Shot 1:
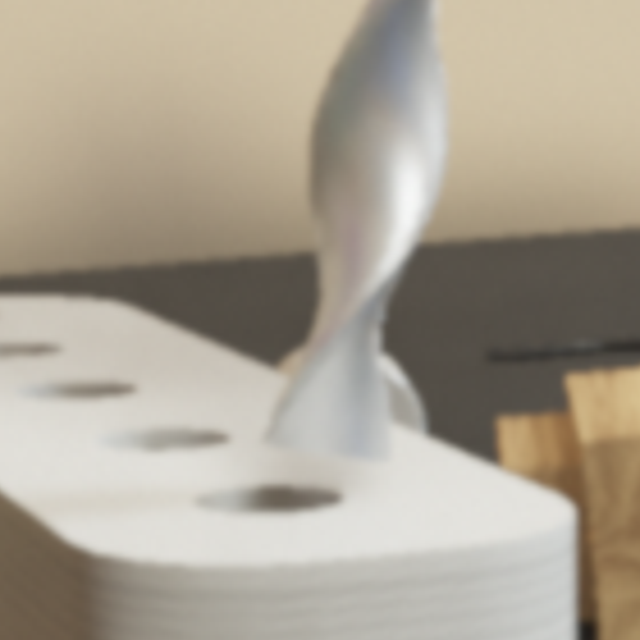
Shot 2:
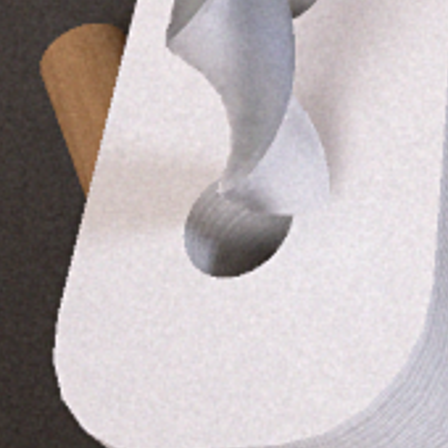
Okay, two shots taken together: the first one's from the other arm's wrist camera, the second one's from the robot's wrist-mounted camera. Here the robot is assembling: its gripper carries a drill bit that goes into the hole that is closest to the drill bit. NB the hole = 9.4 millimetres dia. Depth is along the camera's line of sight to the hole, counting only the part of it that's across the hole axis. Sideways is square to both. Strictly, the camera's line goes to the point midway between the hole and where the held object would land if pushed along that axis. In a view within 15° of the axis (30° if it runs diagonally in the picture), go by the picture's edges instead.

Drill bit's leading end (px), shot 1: [326, 452]
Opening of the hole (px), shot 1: [269, 499]
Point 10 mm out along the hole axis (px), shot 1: [265, 343]
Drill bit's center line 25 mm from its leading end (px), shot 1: [392, 66]
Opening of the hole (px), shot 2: [238, 221]
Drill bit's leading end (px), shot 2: [277, 192]
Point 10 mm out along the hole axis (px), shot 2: [193, 165]
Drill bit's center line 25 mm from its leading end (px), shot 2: [227, 25]
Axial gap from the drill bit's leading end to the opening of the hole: 2.6 mm
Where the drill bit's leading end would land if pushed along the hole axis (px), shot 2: [288, 206]
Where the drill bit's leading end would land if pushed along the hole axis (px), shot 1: [327, 491]

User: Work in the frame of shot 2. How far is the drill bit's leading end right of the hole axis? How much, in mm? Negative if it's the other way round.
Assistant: 3.7

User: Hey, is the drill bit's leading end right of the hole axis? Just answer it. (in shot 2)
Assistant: Yes

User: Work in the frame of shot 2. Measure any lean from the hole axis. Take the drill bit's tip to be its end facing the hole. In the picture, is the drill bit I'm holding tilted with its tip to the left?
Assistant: Yes

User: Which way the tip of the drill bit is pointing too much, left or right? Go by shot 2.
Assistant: It points too much to the left.

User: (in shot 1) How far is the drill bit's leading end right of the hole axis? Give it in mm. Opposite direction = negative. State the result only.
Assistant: 3.6
